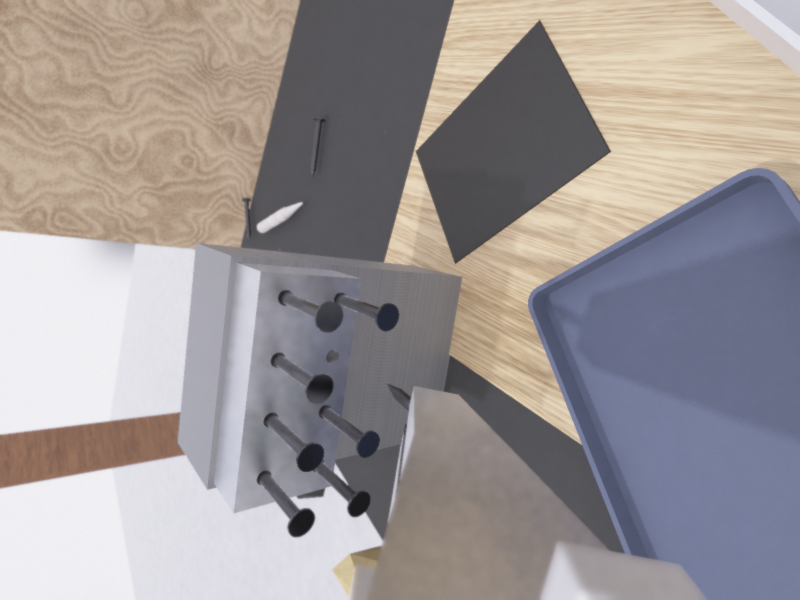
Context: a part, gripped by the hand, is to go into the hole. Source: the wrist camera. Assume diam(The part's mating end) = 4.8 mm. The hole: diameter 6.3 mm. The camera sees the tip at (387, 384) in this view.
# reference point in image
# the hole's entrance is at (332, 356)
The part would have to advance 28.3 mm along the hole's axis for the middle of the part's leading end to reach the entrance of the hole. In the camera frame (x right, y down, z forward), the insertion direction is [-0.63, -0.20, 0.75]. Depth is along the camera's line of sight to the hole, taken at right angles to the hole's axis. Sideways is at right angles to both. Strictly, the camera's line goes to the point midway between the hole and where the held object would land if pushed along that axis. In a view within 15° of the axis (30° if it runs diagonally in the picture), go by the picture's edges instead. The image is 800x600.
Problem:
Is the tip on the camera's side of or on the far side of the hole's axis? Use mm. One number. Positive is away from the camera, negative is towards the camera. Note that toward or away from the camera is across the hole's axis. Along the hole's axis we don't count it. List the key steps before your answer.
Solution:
Tip at (387, 384), hole at (332, 356)
Gap along the axis ≈ 28.3 mm
Pushed straight in, it lands at (348, 362)
Its miss has a component of 17.1 px away from the camera
Scale that way ≈ 1.8 px/mm
Offset = 17.1 / 1.8 = 9.5 mm
=> 9.5

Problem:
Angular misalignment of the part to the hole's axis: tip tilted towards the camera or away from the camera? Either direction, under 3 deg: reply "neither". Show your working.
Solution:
Tip at (387, 384)
10 mm back along its center line: (403, 398)
If it were straight, that would be at (403, 393)
The difference has a component of 2.3 px away from the camera
At about 1.8 px/mm, that's 2.3 / 1.8 = 1.3 mm
Its tail end leans asin(1.3 / 10) = 7° that way, so its tip points towards the camera
=> towards

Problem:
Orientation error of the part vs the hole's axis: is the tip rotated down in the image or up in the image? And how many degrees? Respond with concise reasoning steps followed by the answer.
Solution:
Tip at (387, 384)
10 mm back along its center line: (403, 398)
If it were straight, that would be at (403, 393)
The difference has a component of 4.8 px down in the image
At about 2.66 px/mm, that's 4.8 / 2.66 = 1.8 mm
Its tail end leans asin(1.8 / 10) = 10° that way, so its tip points up in the image
=> 10 deg up

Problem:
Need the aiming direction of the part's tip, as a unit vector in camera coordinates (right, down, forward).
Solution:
[-0.61, -0.41, 0.68]
